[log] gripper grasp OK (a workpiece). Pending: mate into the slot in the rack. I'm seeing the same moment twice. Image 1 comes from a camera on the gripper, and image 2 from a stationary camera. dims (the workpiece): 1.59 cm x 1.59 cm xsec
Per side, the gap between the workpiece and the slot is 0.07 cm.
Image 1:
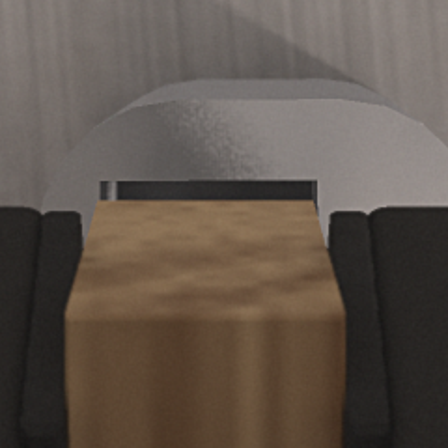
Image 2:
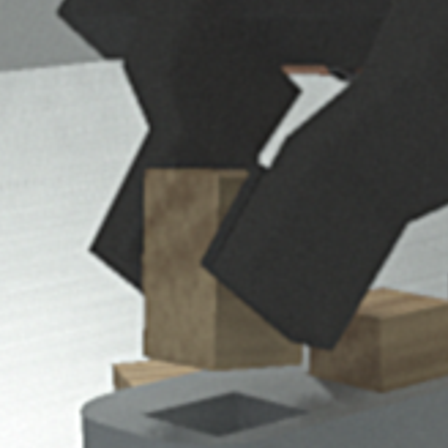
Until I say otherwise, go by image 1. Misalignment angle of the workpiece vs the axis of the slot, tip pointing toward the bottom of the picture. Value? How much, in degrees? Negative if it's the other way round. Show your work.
Tip at [205, 305]
20 mm back along its center line: [205, 410]
If it were straight, that would be at [191, 369]
The difference has a component of 41.7 px toward the bottom of the picture
At about 16.57 px/mm, that's 41.7 / 16.57 = 2.5 mm
Its back end leans asin(2.5 / 20) = 7° that way, so its tip points toward the top of the picture
Final answer: -7
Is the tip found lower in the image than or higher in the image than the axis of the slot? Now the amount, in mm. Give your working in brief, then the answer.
Tip at [205, 305], slot at [209, 290]
Gap along the axis ≈ 7.6 mm
Pushed straight in, it lands at [209, 286]
Its miss has a component of 4.0 px toward the top of the picture
Scale that way ≈ 12.72 px/mm
Offset = 4.0 / 12.72 = 0.3 mm
Final answer: Higher, 0.3 mm
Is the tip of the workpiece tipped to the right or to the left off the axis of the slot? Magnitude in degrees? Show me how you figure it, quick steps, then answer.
Tip at [205, 305]
20 mm back along its center line: [205, 410]
If it were straight, that would be at [191, 369]
The difference has a component of 13.3 px to the right
At about 16.36 px/mm, that's 13.3 / 16.36 = 0.8 mm
Its back end leans asin(0.8 / 20) = 2° that way, so its tip points to the left
Final answer: Left, 2 degrees
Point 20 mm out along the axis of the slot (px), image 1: [197, 346]
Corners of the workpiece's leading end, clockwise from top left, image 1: [97, 200], [312, 200], [311, 409], [98, 409]
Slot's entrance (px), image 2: [226, 413]
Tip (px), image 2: [222, 361]
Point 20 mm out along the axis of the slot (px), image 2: [220, 274]
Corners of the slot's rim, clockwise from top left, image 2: [139, 414], [234, 391], [313, 412], [218, 437]
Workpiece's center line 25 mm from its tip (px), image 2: [227, 181]
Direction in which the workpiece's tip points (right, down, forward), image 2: [-0.05, 0.98, 0.21]
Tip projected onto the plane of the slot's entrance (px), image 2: [224, 413]
